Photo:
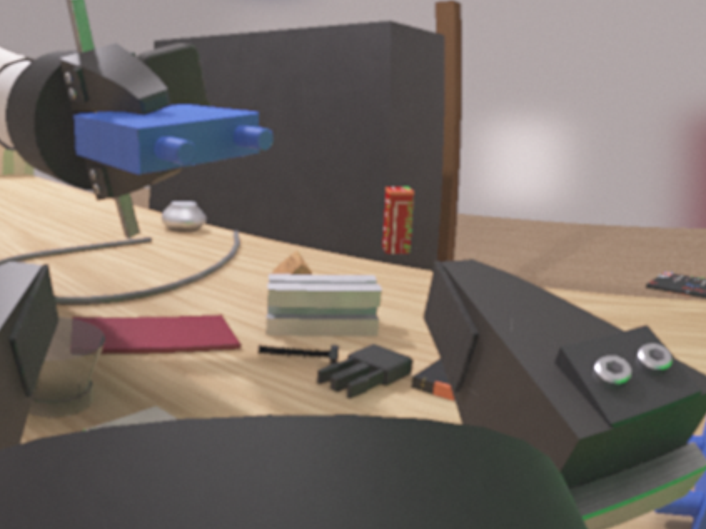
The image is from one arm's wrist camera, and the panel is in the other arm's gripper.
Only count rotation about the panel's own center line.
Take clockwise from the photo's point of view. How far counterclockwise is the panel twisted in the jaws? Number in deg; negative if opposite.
-12.4
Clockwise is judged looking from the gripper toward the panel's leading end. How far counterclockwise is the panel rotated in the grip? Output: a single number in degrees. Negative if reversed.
+12.4
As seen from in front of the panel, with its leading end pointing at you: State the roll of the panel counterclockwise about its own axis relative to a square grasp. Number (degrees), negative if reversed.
-12.4
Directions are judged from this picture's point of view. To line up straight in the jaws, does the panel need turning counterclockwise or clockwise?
Counterclockwise
